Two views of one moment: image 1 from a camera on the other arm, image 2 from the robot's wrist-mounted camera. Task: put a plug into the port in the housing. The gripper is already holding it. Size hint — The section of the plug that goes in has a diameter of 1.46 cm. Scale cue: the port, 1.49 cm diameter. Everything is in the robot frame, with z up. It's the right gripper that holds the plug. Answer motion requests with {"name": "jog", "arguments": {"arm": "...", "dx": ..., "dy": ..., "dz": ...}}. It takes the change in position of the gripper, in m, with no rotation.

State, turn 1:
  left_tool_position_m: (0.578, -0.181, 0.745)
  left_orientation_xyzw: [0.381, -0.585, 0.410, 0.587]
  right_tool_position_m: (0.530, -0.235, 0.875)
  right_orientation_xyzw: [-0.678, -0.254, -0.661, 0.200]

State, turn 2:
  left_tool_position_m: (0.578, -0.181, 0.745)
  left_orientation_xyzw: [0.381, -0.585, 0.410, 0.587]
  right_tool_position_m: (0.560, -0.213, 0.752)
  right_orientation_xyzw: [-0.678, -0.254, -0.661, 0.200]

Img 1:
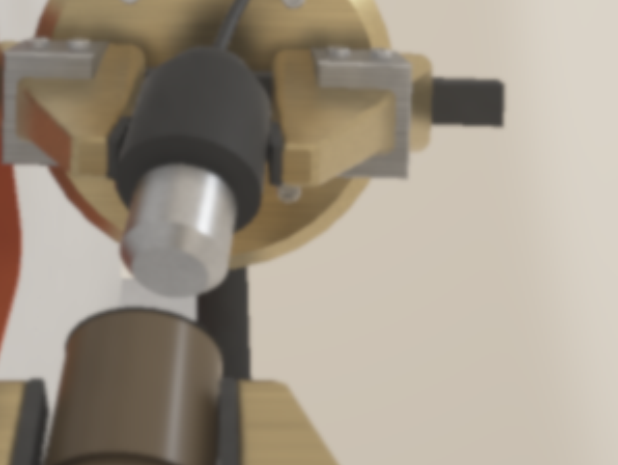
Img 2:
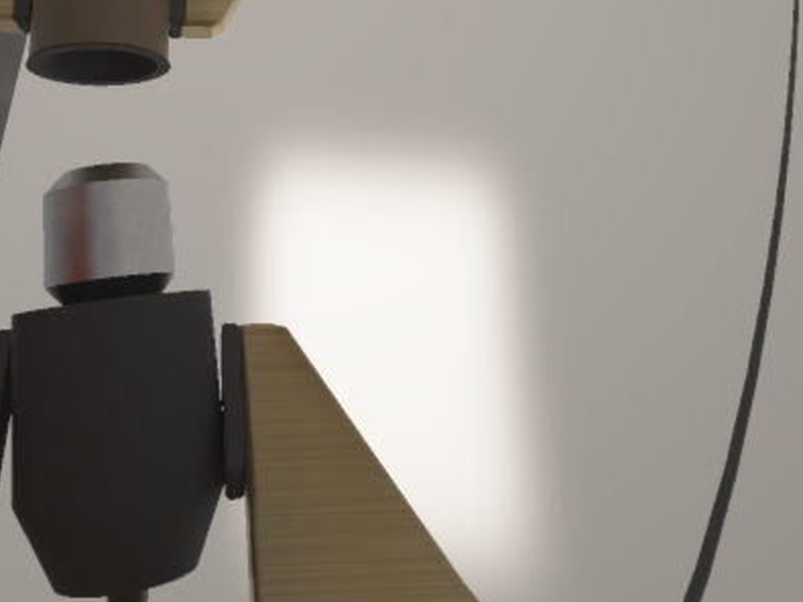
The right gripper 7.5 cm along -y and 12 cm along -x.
{"name": "jog", "arguments": {"arm": "right", "dx": -0.120, "dy": -0.075, "dz": 0.000}}
